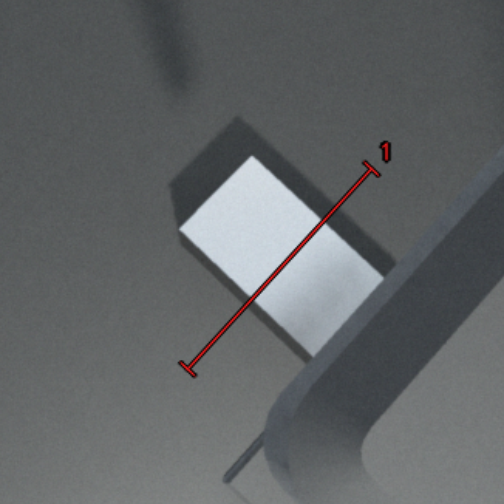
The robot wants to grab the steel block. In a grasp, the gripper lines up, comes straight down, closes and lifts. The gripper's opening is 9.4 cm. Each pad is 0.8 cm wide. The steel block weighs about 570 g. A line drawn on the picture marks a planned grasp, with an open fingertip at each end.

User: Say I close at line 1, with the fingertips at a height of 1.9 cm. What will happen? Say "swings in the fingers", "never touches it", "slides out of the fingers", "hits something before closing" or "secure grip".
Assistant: secure grip
